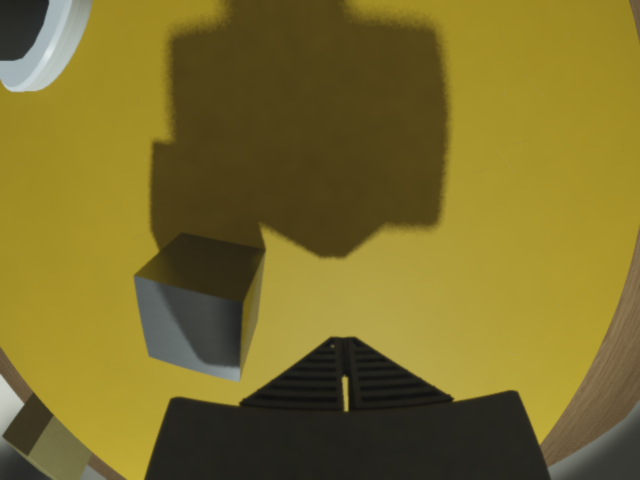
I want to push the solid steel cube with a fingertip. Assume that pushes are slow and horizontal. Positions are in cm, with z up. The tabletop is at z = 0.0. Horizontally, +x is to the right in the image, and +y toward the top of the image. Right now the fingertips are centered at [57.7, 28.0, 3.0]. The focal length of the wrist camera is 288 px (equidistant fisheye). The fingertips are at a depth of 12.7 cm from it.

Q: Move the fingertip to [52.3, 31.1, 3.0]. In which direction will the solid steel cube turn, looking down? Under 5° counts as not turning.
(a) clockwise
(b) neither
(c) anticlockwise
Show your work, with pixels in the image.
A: The push goes from [342, 340] to [216, 281].
In the image, it goes mostly left.
The center of mass is at [205, 303]. Projected to the push's height, it's at [201, 311].
The push's line passes above the center of mass.
Pushing left, above the center of mass, turns it counterclockwise.
Answer: c
